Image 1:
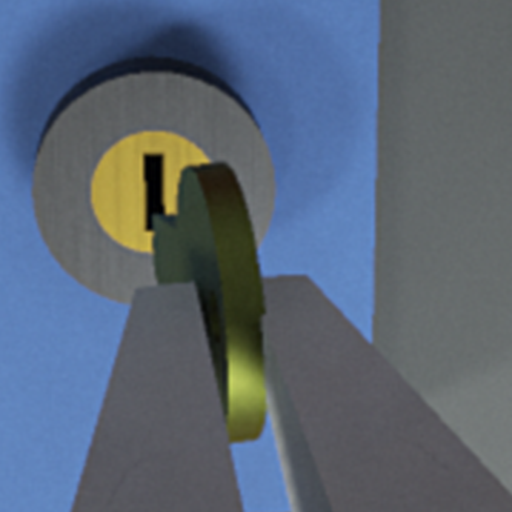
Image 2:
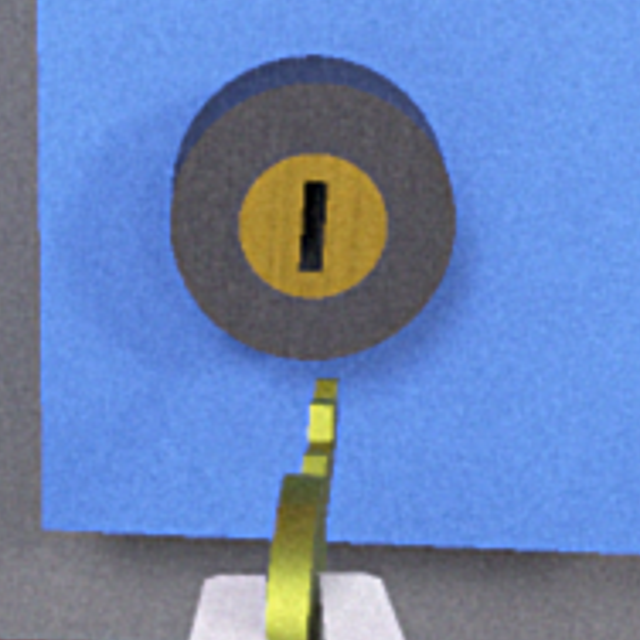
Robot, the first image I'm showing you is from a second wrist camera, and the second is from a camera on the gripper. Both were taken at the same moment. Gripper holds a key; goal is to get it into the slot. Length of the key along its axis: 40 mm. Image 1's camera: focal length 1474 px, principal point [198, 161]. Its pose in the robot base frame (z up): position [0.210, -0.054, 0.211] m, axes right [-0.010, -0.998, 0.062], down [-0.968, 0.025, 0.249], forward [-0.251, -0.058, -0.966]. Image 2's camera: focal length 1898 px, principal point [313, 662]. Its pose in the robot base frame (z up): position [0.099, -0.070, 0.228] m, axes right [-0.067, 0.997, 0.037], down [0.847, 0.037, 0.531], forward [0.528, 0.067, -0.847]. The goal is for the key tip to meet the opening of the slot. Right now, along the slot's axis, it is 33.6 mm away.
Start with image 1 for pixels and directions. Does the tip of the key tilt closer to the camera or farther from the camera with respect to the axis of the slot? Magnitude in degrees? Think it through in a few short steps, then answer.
Tip at [162, 257]
30 mm back along its center line: [219, 303]
If it were straight, that would be at [178, 380]
The difference has a component of 68.2 px closer to the camera
At about 12.31 px/mm, that's 68.2 / 12.31 = 5.5 mm
Its rear end leans asin(5.5 / 30) = 11° that way, so its tip points farther from the camera
Final answer: 11° farther
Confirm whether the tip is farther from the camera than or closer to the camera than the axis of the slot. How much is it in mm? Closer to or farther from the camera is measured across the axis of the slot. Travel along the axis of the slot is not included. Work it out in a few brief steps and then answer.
Image 1: tip at [162, 257], slot at [154, 192]
Image 2: tip at [328, 390], slot at [313, 227]
Let g be the gap along the axis, d the offset away from image 1's camera, and s the offset to the right in image 1
s ≈ 0.0 mm
In image 1 it looks 6.3 mm out along the axis: 0.27 g + 0.96 d = 6.3
In image 2 it looks 13.9 mm out along the axis: 0.33 g - 0.94 d - 0.07 s = 13.9
Solving: g = 33.8 mm, d = -2.9 mm
Final answer: 2.9 mm closer
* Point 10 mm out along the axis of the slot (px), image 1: [157, 216]
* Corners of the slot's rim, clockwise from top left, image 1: [143, 153], [164, 153], [165, 230], [144, 231]
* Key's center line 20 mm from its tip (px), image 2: [308, 536]
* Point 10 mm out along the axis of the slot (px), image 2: [317, 262]
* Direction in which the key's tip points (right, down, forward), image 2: [0.09, -0.68, 0.73]
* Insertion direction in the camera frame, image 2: [-0.04, -0.53, 0.85]
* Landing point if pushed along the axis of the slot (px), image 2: [314, 255]
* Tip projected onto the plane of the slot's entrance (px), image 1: [151, 168]
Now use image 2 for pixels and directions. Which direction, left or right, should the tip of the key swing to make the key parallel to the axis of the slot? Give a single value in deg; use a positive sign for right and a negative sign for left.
-8
